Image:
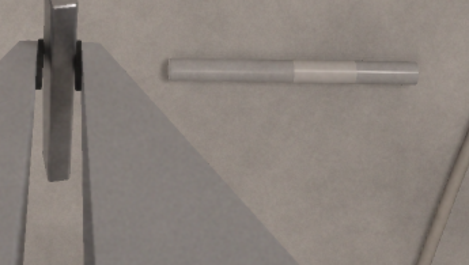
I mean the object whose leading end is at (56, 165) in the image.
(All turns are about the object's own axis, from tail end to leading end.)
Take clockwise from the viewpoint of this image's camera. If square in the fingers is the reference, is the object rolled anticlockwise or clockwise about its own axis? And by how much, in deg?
10.9° anticlockwise
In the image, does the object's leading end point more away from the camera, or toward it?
Away
